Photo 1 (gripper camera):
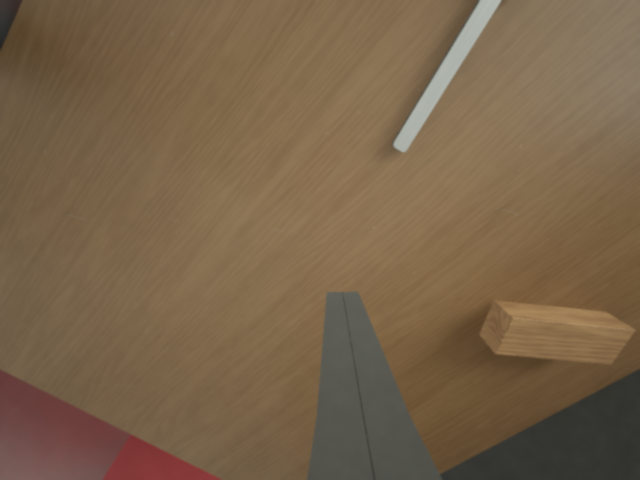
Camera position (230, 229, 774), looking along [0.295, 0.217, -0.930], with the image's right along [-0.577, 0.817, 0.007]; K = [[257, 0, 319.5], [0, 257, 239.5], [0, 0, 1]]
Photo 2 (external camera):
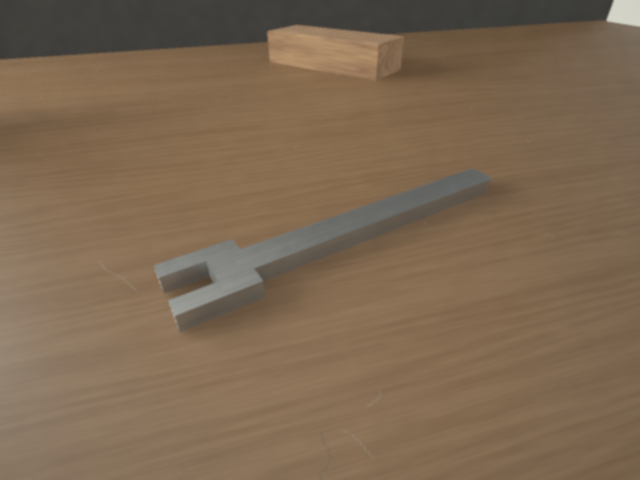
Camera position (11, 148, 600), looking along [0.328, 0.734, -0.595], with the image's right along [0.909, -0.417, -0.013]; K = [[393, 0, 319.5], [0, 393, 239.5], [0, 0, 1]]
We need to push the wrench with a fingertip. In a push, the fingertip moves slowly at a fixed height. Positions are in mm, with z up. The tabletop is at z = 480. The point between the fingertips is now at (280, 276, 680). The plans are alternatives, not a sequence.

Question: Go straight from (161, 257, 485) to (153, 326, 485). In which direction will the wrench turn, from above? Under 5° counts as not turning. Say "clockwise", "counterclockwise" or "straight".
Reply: counterclockwise

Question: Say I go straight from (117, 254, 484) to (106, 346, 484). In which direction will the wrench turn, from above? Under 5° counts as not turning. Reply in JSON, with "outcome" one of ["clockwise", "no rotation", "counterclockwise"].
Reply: {"outcome": "counterclockwise"}

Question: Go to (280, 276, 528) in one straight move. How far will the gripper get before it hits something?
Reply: All the way

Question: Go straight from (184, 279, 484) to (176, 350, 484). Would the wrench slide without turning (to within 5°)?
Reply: No.

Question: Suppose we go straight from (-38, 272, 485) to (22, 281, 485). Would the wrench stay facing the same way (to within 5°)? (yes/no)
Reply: yes

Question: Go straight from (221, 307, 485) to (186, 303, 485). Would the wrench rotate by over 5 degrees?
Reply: No

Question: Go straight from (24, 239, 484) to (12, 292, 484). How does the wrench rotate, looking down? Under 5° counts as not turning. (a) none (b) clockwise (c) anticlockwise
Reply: b

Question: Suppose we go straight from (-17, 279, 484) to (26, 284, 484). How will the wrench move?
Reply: It slides along with almost no turn.

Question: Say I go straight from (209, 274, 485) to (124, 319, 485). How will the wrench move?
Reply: It slides, and turns counterclockwise by about 25° (seen from above).

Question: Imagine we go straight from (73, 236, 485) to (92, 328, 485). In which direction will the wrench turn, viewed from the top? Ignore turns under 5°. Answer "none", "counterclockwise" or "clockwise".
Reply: clockwise

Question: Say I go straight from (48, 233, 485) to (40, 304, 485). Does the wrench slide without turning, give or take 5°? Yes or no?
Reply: No

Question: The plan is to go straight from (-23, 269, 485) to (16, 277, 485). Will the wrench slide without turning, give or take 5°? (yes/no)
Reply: yes
